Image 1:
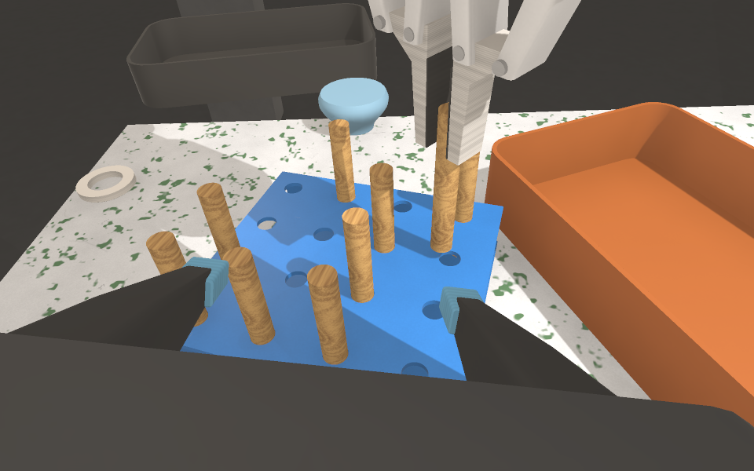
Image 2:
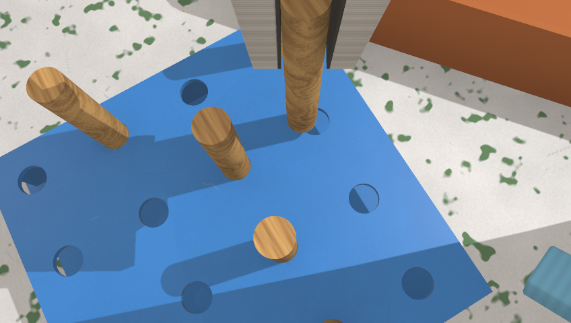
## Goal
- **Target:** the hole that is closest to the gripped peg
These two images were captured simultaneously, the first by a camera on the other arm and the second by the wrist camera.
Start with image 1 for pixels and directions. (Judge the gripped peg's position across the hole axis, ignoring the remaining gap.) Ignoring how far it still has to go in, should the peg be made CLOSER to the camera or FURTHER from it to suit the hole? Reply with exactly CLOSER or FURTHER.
CLOSER

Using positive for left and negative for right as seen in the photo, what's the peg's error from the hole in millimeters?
+4.4 mm
